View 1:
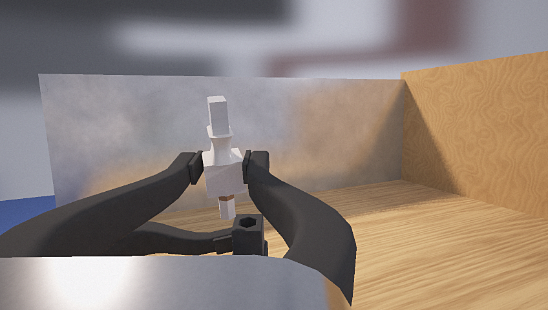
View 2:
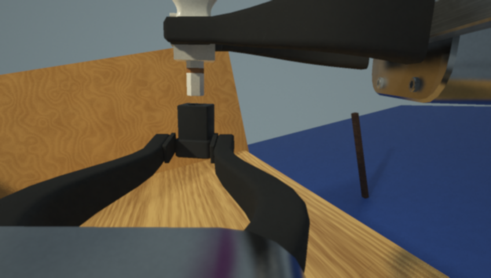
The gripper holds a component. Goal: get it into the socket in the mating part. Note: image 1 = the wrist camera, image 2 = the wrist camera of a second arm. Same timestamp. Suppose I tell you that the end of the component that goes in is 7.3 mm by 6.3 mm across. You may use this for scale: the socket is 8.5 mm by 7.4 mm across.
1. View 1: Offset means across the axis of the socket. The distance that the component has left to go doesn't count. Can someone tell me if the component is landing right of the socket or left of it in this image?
It's landing left of it.
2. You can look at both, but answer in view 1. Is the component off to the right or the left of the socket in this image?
The left
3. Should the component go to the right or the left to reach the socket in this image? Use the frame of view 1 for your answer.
The right
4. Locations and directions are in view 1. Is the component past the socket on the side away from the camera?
No
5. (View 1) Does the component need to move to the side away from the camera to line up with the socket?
Yes
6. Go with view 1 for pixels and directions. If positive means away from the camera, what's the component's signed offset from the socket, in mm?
-0.8 mm
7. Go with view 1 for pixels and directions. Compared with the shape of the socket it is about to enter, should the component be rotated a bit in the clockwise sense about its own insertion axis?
Yes
